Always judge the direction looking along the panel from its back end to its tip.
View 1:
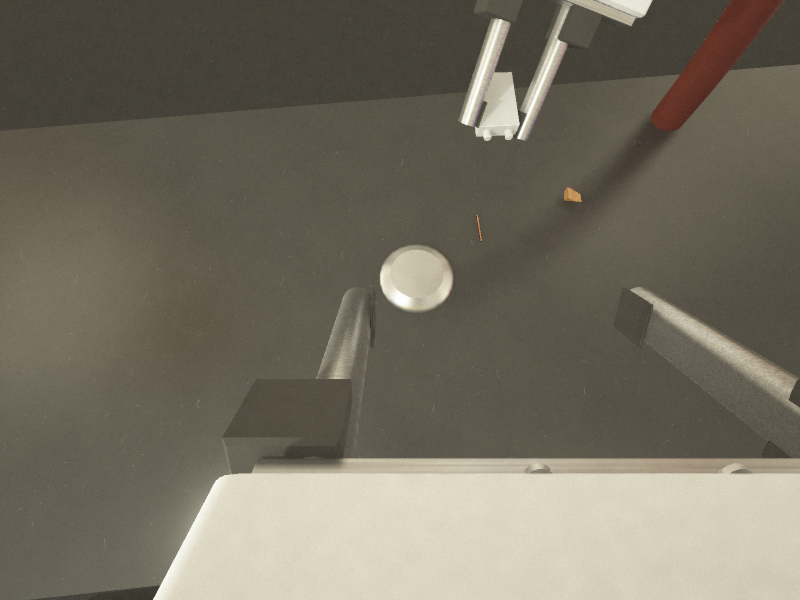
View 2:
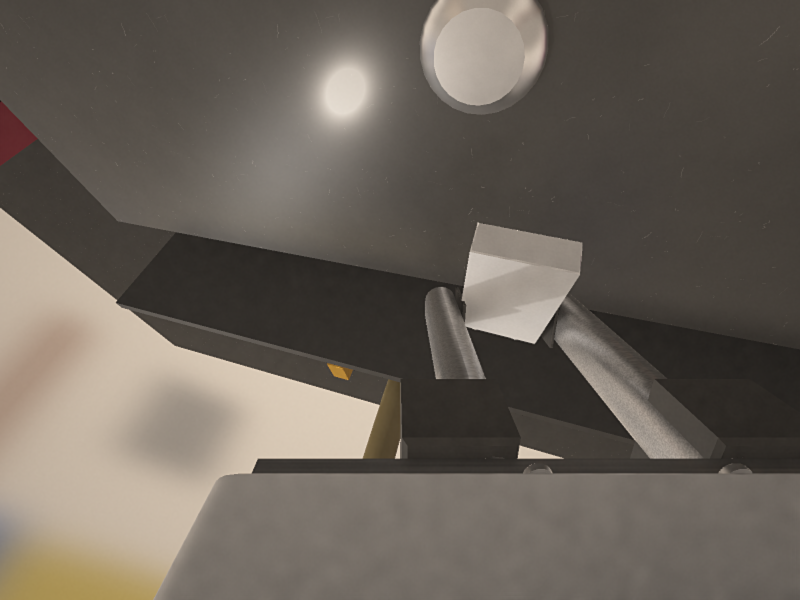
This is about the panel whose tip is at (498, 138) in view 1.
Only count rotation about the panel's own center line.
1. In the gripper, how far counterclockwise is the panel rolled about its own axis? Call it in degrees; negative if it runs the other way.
-18
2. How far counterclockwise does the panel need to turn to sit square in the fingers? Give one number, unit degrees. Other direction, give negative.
18
